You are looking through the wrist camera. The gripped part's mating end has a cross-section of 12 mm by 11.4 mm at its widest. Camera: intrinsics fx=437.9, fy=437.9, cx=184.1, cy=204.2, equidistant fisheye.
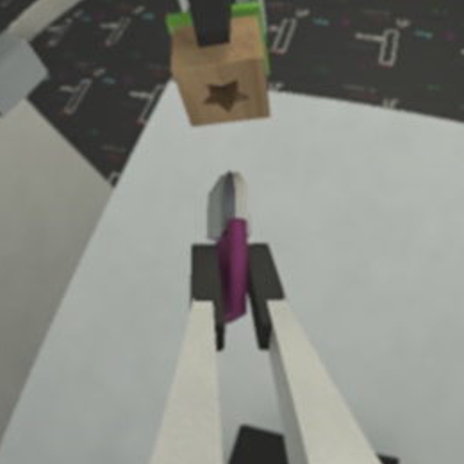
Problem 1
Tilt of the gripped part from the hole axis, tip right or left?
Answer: right
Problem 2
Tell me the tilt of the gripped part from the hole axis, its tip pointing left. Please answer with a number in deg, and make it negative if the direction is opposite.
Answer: -2
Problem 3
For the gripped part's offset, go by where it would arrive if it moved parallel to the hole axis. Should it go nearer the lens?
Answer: Yes
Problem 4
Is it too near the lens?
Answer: No
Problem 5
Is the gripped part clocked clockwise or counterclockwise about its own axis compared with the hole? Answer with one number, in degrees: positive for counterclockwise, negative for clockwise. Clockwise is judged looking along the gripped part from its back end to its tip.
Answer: -28
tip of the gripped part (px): (230, 175)
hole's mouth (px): (224, 95)
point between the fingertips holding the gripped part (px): (229, 254)
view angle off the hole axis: 48 degrees
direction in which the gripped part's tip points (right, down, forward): [0.05, -0.88, 0.47]
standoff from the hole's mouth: 15.7 mm
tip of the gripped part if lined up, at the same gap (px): (227, 142)
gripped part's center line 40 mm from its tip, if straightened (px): (236, 315)
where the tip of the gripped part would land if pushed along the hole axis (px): (228, 131)
